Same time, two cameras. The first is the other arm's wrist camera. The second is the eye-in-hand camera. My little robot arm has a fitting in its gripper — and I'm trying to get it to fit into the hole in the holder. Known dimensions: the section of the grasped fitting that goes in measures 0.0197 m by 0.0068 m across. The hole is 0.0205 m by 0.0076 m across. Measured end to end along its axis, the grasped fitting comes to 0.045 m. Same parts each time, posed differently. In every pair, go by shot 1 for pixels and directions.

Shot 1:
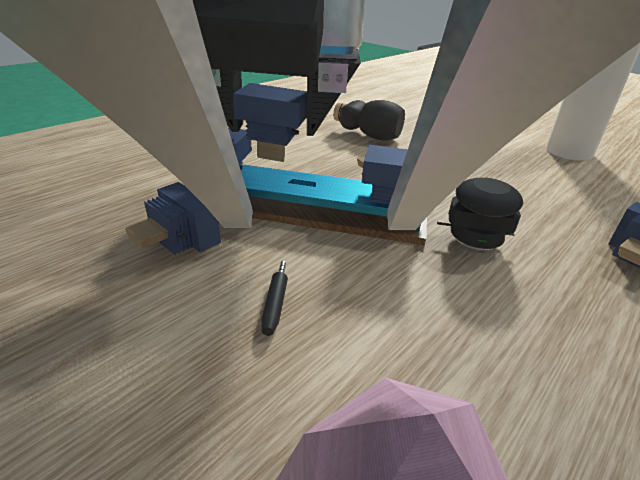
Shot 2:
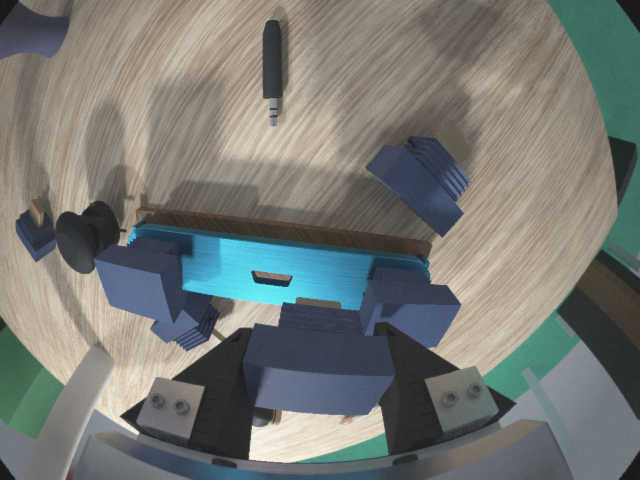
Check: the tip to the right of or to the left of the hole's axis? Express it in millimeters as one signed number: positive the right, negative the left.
-21.4

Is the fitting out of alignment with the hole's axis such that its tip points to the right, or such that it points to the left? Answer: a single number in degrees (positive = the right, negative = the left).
-3

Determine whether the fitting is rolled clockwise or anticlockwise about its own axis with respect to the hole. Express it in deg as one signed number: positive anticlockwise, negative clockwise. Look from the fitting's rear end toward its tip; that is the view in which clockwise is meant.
0

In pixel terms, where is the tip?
(271, 158)

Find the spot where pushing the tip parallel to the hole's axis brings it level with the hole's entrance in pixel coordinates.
(272, 178)

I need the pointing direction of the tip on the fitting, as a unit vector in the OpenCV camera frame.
[-0.08, 0.82, 0.57]

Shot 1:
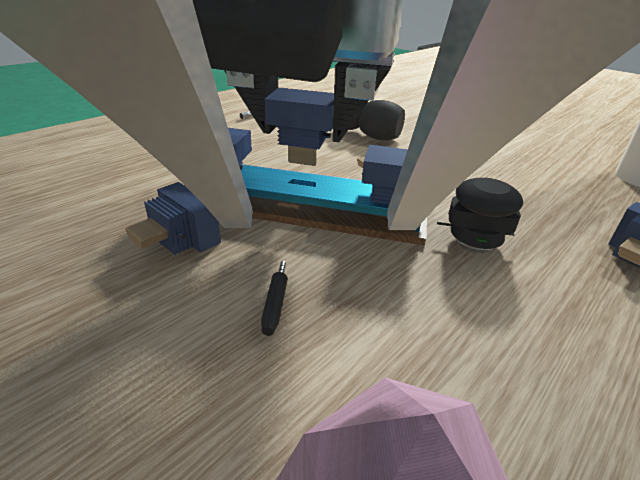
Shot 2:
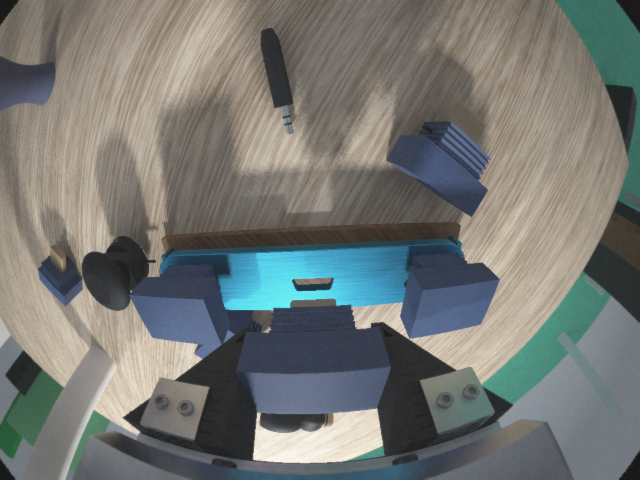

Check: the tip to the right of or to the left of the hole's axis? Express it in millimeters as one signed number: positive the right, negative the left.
0.0

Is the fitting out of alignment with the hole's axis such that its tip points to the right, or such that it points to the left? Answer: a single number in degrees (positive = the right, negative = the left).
0

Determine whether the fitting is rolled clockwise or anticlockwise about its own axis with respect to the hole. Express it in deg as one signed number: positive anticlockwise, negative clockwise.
0

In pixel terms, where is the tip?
(303, 162)

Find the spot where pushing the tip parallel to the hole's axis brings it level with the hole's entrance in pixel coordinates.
(302, 182)

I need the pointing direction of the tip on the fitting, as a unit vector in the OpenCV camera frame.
[-0.04, 0.82, 0.57]

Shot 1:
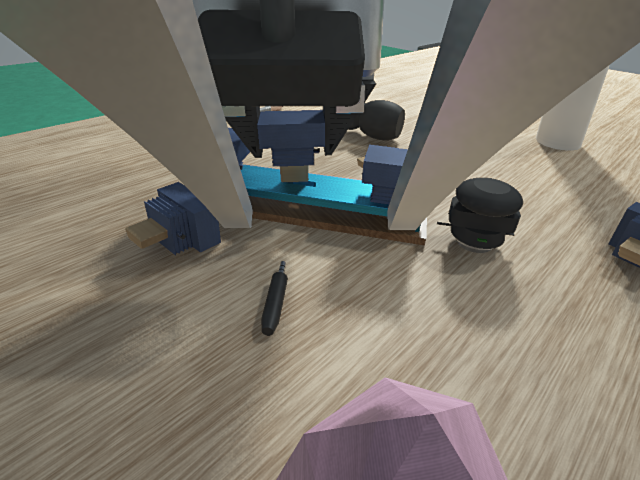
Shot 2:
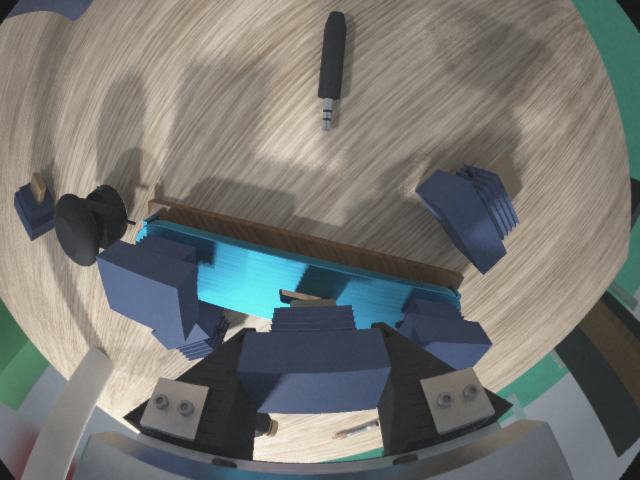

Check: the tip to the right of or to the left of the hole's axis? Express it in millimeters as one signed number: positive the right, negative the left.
-5.7

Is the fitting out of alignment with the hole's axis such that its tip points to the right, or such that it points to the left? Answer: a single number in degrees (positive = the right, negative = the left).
3

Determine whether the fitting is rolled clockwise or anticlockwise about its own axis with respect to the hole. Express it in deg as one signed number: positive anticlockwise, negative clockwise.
16

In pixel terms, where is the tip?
(294, 179)

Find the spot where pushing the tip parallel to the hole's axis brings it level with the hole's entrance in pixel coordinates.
(294, 181)

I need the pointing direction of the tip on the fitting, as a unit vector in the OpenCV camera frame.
[0.01, 0.83, 0.56]

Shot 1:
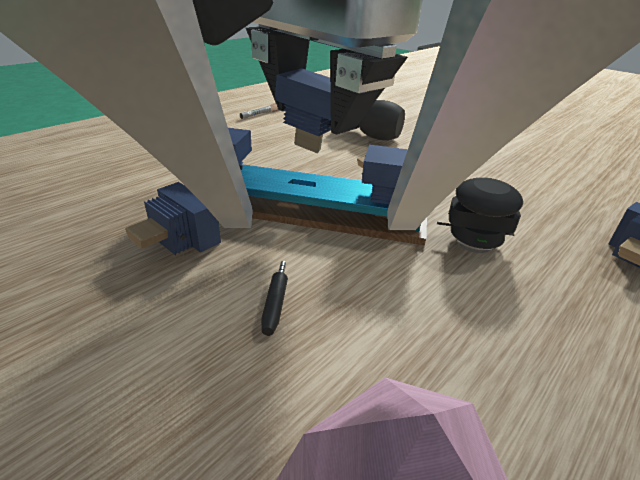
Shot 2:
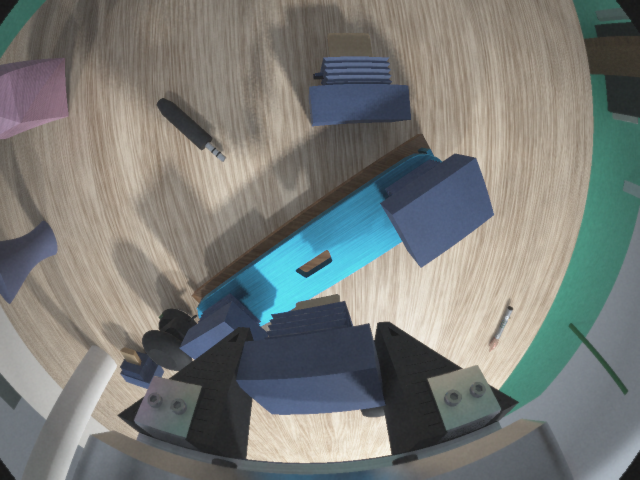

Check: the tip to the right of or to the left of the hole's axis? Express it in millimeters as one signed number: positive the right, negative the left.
3.2

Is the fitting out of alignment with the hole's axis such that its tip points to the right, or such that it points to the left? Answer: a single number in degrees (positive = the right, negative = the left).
-6

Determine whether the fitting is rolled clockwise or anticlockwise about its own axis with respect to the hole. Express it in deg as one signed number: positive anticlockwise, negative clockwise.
-18

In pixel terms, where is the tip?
(308, 147)

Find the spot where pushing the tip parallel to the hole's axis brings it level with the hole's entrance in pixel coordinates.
(307, 180)

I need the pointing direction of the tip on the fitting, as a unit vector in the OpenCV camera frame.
[-0.15, 0.80, 0.59]

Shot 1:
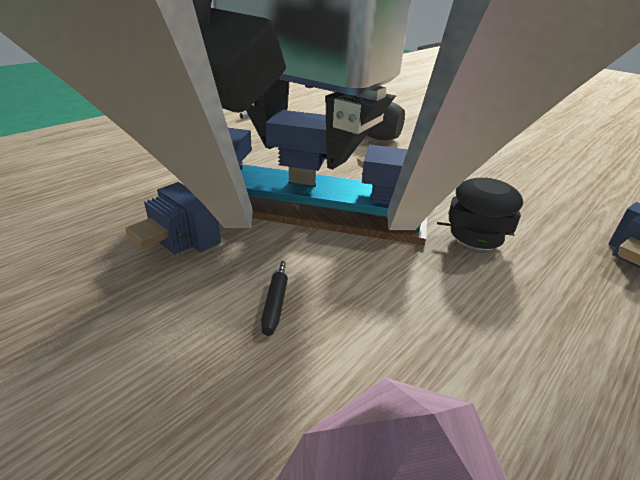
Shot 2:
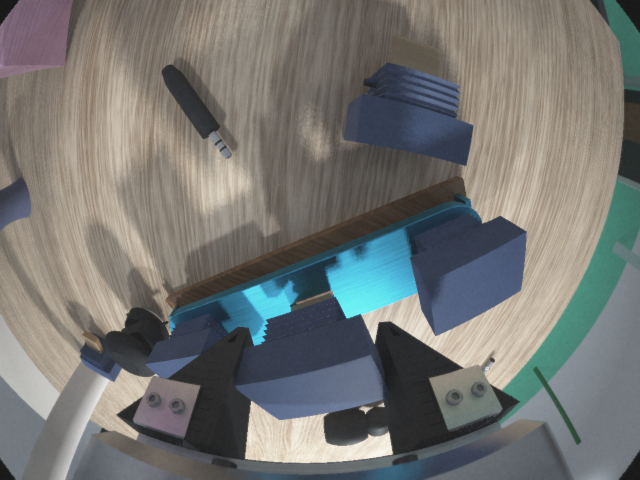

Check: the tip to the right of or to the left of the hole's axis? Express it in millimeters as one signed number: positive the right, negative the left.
0.0

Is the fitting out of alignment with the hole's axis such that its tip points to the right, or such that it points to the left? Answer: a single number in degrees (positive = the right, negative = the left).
0

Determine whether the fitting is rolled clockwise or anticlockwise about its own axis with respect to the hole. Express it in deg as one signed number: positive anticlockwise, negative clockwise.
0

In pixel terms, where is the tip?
(302, 181)

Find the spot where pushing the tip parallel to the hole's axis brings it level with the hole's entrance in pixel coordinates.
(302, 182)

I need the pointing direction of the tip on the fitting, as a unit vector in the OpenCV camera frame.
[-0.04, 0.82, 0.57]
